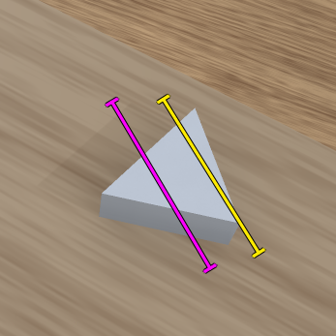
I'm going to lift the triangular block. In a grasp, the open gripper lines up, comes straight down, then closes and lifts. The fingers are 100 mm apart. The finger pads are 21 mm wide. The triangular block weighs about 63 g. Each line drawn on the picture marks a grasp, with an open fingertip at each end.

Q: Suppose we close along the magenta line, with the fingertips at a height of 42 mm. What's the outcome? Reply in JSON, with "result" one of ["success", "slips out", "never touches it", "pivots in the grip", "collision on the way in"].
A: {"result": "never touches it"}
